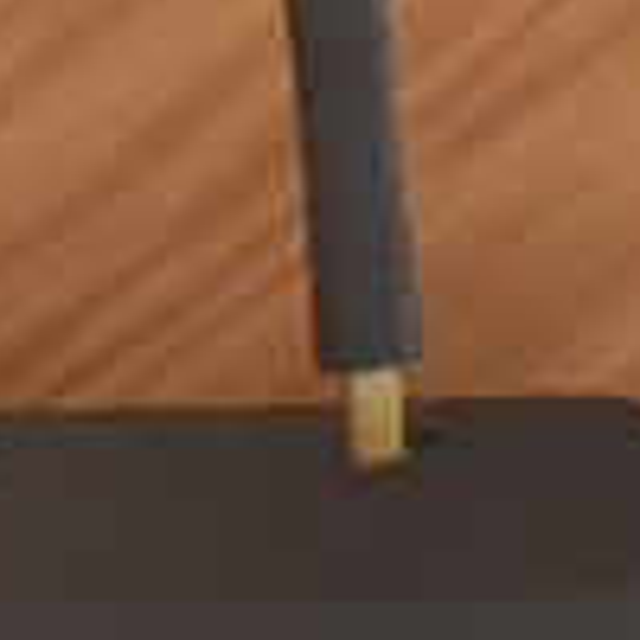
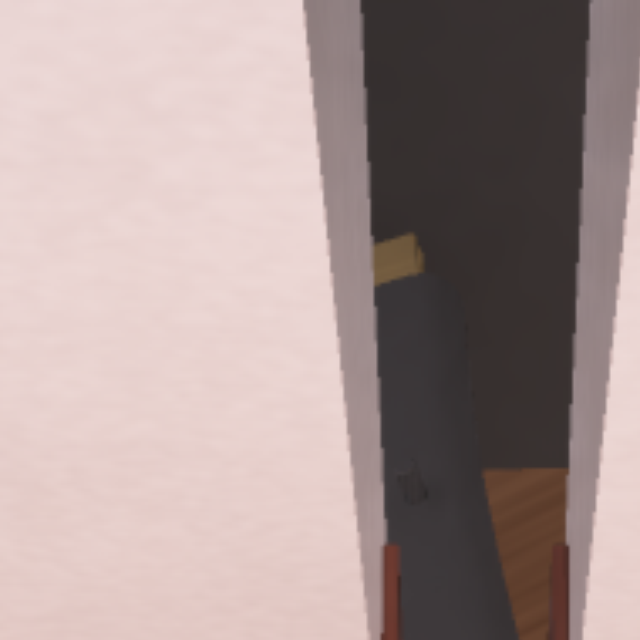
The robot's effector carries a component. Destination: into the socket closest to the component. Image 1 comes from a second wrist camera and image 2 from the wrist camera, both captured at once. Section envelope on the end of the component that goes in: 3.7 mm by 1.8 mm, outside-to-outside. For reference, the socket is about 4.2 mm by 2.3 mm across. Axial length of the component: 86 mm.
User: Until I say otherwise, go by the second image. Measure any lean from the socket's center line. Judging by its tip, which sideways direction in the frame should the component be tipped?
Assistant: Right

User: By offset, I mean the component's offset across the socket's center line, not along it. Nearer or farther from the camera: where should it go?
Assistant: farther

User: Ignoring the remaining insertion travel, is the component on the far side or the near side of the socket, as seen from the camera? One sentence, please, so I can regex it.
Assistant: It is on the near side.

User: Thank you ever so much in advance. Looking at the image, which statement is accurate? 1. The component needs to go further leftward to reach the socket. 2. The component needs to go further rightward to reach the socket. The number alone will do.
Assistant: 1

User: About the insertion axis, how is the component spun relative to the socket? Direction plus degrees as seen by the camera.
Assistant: CCW 17°

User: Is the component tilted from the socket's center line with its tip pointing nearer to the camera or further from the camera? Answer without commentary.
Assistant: Further
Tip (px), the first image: (378, 456)
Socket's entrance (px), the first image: (409, 439)
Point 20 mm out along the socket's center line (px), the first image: (402, 184)
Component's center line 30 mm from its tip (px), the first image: (340, 50)
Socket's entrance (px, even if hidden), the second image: (351, 362)
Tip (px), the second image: (389, 253)
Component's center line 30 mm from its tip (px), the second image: (430, 535)
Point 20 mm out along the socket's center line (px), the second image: (353, 563)
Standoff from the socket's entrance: 0.0026 m
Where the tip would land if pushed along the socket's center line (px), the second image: (389, 229)
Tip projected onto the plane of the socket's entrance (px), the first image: (379, 490)

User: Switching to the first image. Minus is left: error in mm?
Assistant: -2.3 mm

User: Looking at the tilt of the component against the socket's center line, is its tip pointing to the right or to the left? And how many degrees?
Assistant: Right, 3°

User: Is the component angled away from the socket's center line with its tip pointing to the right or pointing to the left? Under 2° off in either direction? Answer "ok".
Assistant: Right

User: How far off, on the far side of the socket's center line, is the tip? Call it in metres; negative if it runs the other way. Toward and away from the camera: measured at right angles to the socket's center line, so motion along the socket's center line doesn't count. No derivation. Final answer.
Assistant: -0.0097
